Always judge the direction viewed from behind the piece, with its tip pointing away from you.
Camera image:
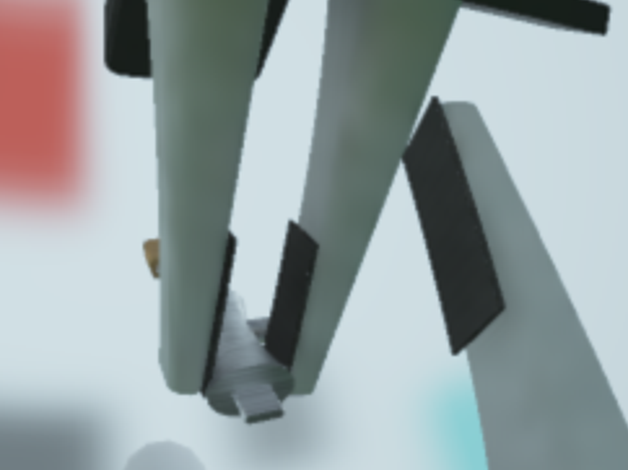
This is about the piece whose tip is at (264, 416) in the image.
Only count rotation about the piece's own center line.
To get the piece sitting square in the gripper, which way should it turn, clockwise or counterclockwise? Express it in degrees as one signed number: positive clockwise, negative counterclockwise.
-14

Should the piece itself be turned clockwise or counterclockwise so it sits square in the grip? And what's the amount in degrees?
counterclockwise, 14°
